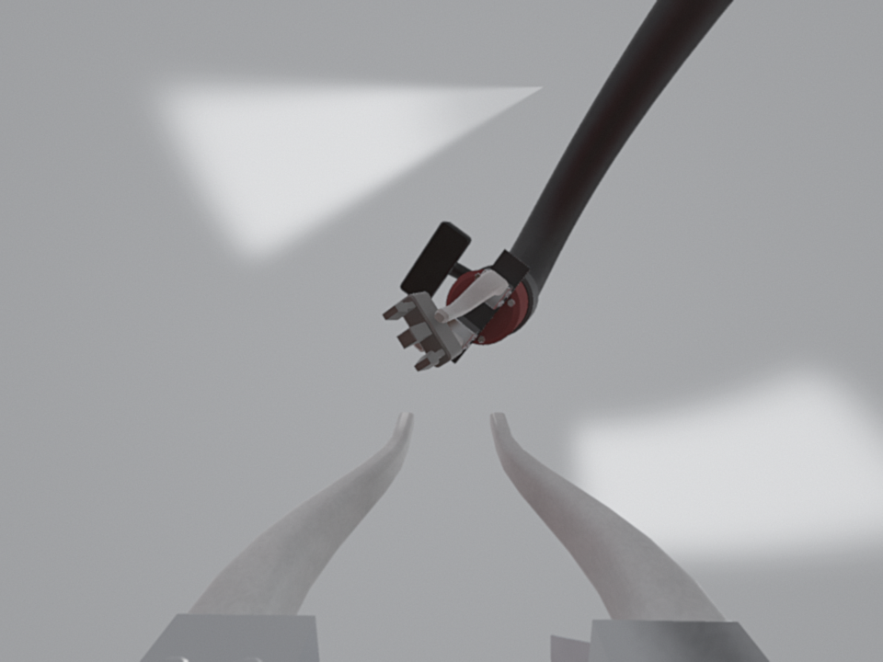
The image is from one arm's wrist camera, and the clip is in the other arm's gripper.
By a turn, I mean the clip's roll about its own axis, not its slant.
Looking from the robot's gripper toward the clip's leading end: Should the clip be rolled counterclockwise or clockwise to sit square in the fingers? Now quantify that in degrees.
Clockwise, 19°
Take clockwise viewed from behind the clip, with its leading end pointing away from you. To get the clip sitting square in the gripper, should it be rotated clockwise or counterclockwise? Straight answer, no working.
Clockwise
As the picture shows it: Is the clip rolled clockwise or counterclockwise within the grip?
Clockwise
